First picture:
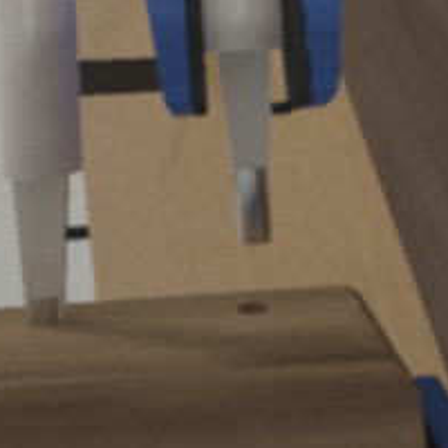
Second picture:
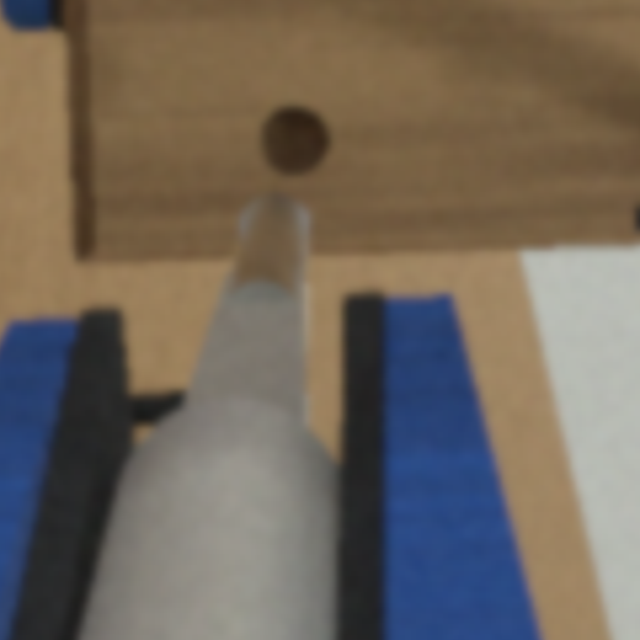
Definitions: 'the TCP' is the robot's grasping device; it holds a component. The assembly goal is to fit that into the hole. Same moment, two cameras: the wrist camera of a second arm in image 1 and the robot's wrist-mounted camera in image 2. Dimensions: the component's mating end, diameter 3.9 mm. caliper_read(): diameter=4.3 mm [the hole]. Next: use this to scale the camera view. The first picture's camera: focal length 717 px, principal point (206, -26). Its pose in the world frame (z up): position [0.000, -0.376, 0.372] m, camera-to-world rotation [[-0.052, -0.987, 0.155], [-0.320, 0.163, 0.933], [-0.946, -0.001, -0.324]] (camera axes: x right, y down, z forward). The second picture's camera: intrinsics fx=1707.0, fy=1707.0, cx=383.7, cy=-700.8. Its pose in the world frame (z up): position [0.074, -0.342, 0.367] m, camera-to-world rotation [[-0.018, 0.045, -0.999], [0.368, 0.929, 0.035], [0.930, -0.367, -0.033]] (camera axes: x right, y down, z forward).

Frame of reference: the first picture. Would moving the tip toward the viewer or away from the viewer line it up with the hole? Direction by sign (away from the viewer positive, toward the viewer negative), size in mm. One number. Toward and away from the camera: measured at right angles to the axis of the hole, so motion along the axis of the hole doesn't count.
-1.1

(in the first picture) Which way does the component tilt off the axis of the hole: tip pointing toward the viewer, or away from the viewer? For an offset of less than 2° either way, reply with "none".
none

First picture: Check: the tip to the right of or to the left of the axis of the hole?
right

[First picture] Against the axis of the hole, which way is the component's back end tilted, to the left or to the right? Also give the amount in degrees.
right, 0.7°
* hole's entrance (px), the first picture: (254, 307)
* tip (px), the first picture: (255, 240)
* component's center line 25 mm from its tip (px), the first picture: (242, 31)
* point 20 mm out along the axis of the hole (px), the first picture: (242, 133)
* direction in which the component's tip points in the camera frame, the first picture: [0.06, 0.99, -0.11]
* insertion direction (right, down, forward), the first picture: [0.07, 0.99, -0.12]
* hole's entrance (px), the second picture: (293, 140)
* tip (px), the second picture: (275, 226)
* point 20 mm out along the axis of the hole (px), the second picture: (270, 350)
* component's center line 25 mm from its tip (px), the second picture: (226, 556)
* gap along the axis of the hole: 7.3 mm
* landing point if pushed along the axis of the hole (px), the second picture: (283, 159)
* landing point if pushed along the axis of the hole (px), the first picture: (259, 304)

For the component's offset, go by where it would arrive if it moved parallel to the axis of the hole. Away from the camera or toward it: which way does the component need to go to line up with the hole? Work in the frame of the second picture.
toward

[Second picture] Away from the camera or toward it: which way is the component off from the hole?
away
